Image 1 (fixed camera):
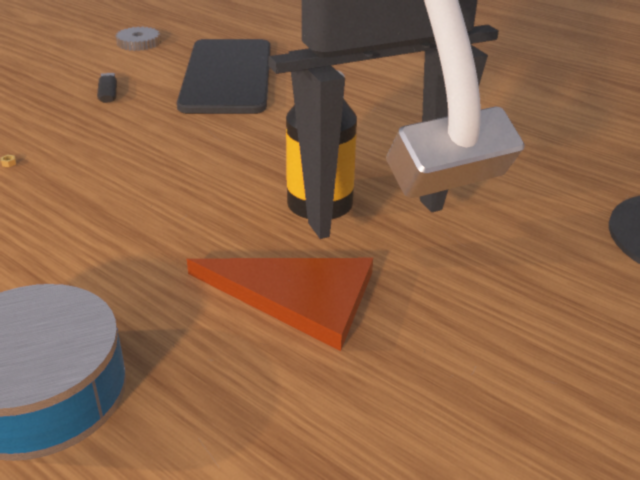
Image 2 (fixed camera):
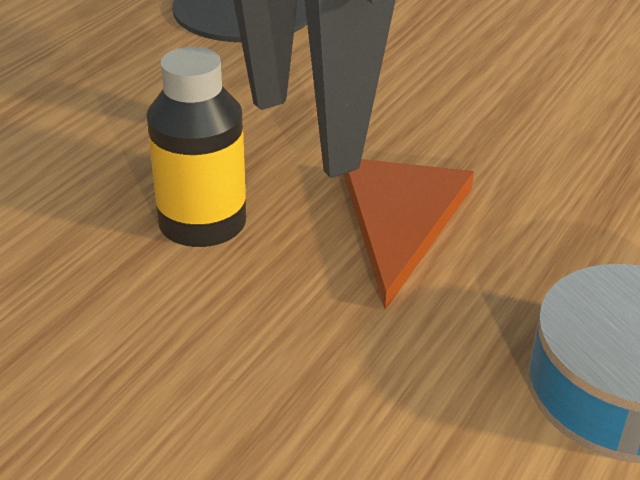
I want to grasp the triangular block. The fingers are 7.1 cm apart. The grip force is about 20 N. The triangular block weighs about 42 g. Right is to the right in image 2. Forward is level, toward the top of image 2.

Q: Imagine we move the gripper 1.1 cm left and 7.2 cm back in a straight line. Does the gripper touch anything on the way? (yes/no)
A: yes
